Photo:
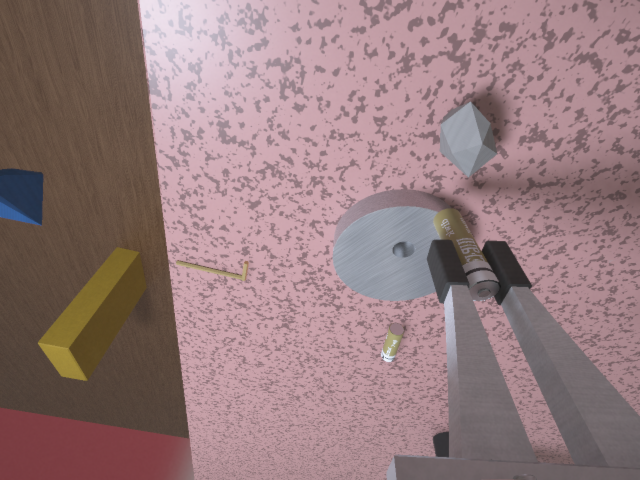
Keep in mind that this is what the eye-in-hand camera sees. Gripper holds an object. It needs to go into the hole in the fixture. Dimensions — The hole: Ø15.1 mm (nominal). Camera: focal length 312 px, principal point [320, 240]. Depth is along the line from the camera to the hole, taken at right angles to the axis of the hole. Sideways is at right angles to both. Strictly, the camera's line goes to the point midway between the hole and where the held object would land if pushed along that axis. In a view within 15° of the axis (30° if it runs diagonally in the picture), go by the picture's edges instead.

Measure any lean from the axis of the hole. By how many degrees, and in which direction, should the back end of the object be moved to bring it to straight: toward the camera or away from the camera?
2.3°, toward the camera
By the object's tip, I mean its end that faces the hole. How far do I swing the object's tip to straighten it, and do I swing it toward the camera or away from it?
2.3°, away from the camera
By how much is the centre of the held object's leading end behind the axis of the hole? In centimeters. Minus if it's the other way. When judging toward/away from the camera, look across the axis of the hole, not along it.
-3.26
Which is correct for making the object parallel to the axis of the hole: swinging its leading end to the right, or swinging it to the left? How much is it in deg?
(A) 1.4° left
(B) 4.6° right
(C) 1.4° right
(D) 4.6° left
B
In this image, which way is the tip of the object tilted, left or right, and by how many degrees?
Left, 4.6 degrees
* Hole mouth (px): [403, 249]
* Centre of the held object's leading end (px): [446, 218]
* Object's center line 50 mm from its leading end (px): [483, 291]
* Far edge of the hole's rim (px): [406, 257]
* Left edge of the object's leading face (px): [433, 222]
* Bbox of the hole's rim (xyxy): [392, 241, 415, 257]
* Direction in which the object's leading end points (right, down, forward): [-0.01, -0.67, 0.74]
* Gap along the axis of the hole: 1.76 cm
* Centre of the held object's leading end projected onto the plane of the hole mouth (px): [439, 200]
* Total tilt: 5.1°
